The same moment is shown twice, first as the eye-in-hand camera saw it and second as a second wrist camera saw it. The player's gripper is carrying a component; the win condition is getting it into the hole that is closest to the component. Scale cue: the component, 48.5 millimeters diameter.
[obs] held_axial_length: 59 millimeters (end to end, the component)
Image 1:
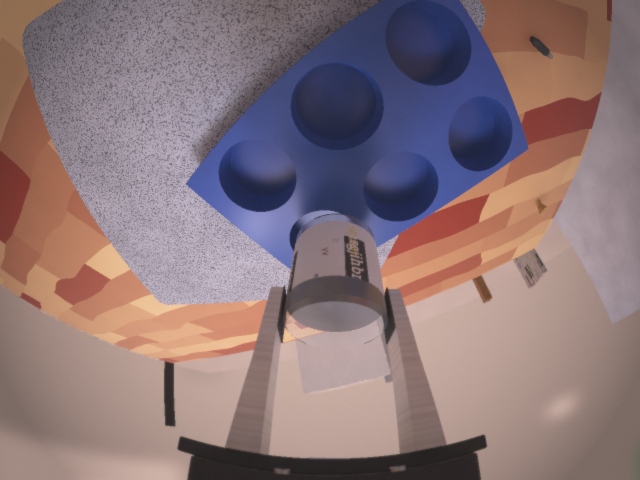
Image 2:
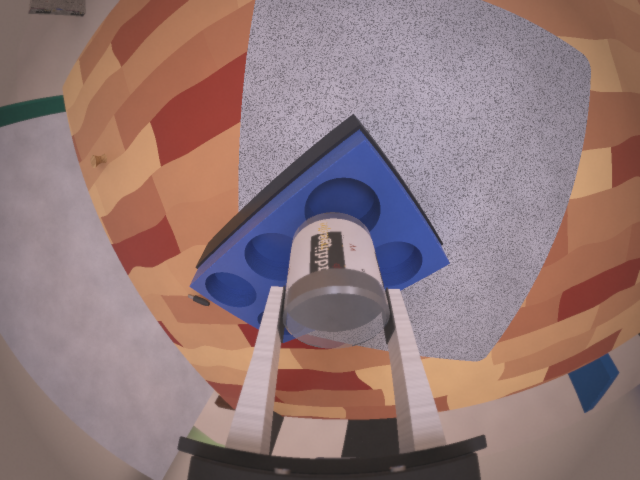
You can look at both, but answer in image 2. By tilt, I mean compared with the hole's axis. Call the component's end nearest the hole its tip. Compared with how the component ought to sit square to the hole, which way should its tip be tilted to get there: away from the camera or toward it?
Toward it

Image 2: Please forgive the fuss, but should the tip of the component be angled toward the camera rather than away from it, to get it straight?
Yes

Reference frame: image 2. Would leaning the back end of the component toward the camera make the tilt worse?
Yes

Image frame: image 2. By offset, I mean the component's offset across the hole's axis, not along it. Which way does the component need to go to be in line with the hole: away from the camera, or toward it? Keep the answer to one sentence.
It needs to go toward the camera.

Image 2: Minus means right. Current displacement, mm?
7.9 mm

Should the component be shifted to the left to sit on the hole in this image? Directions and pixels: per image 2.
No

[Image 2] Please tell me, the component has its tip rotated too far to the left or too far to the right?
Too far to the left.
